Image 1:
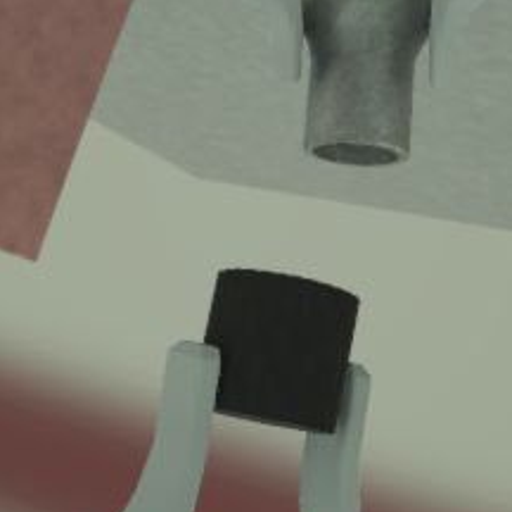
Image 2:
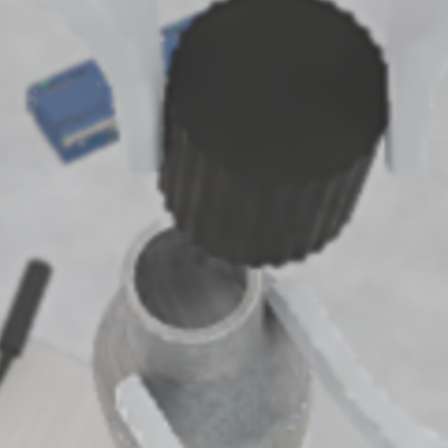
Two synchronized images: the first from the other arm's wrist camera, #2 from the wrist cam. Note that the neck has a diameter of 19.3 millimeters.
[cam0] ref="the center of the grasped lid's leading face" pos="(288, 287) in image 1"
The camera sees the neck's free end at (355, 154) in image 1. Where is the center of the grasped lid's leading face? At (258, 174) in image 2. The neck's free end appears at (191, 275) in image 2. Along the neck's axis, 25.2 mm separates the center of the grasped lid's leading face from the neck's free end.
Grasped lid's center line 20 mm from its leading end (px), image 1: (266, 400)
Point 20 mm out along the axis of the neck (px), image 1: (347, 264)
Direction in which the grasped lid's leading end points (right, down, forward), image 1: [0.20, -0.95, 0.25]
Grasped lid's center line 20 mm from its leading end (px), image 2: (277, 98)
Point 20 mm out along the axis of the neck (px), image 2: (183, 215)
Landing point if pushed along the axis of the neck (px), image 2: (261, 253)
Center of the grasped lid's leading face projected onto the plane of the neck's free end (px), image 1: (301, 147)
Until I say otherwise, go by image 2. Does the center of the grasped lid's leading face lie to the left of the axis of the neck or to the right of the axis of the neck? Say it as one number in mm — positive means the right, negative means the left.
10
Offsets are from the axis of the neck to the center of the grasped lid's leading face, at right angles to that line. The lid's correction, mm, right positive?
-10 mm
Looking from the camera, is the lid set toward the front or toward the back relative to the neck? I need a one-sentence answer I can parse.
It is set toward the back.
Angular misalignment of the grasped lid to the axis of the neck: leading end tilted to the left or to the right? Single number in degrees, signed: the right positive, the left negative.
-7
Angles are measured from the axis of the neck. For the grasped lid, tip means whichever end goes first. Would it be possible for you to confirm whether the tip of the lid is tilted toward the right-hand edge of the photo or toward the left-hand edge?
It is tilted toward the left-hand edge.
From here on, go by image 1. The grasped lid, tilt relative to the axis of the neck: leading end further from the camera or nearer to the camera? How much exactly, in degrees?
Further, 4 deg
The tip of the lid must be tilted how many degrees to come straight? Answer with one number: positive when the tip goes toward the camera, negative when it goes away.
+4°
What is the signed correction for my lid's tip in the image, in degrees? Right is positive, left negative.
-6°
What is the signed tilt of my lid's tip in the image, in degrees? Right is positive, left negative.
6°
